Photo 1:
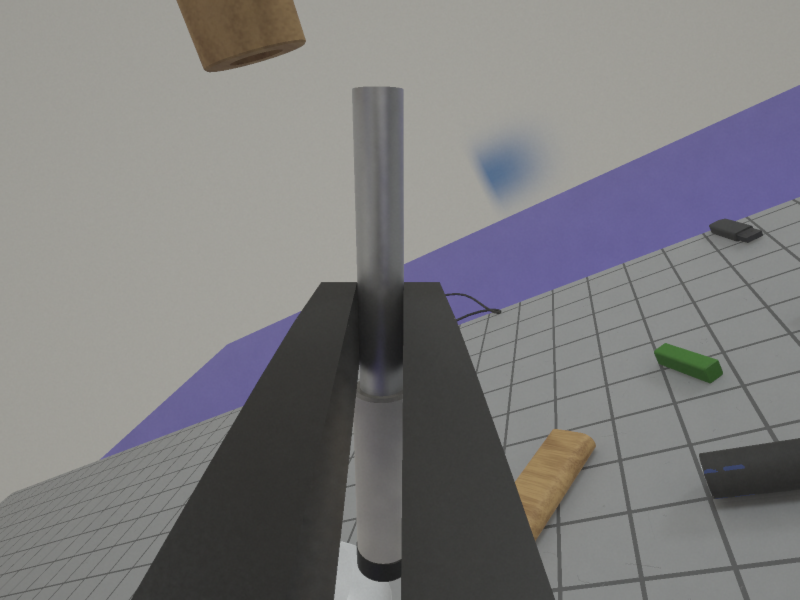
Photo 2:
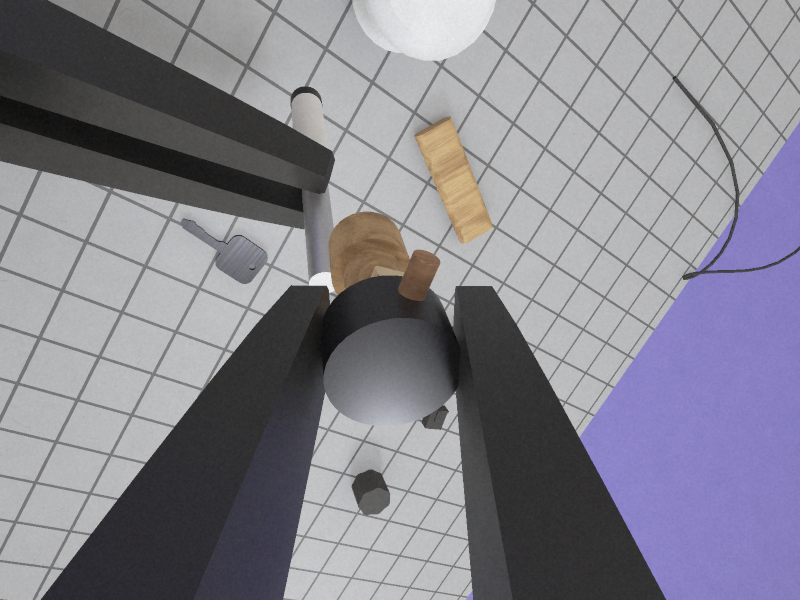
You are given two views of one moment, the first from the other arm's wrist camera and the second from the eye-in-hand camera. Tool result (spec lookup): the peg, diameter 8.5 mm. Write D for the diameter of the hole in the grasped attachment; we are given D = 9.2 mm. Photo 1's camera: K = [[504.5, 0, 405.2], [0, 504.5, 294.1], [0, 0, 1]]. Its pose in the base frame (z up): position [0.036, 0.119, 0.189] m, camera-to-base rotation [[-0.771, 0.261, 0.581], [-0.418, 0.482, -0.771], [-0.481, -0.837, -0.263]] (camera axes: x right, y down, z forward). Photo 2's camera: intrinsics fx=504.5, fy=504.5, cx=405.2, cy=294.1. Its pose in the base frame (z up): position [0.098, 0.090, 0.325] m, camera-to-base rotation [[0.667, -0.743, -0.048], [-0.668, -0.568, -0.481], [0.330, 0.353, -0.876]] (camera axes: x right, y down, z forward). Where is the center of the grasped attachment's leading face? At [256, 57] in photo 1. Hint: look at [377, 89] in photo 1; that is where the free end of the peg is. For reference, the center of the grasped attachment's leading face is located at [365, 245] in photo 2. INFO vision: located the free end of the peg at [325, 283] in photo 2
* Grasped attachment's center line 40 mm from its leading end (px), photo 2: [389, 351]
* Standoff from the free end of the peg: 0.5 cm
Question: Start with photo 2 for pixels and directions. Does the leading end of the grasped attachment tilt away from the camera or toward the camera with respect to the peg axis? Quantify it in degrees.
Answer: Away, 16.9 degrees
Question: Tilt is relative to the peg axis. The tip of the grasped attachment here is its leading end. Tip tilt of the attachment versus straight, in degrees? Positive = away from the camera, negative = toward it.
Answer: +16.9°
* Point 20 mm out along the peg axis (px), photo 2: [331, 343]
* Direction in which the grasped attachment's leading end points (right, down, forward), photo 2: [-0.17, -0.54, 0.83]
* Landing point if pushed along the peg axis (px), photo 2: [362, 230]
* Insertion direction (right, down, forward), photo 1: [0.00, 0.96, 0.28]
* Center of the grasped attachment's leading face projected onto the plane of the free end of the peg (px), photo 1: [259, 91]
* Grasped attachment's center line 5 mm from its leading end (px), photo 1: [244, 25]
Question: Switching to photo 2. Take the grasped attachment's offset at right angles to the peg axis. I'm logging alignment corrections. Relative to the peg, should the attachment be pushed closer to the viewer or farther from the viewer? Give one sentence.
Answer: It should be pushed farther from the viewer.
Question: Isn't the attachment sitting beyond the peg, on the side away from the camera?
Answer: No
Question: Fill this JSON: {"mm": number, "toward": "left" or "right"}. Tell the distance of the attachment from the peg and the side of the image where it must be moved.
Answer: {"mm": 11, "toward": "left"}
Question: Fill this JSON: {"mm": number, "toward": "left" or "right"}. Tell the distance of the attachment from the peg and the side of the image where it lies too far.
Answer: {"mm": 11, "toward": "right"}
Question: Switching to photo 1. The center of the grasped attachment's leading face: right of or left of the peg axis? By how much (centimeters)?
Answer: Left, 2.0 cm
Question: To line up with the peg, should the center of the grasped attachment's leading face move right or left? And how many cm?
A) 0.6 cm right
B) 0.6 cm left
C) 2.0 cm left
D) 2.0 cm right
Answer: D
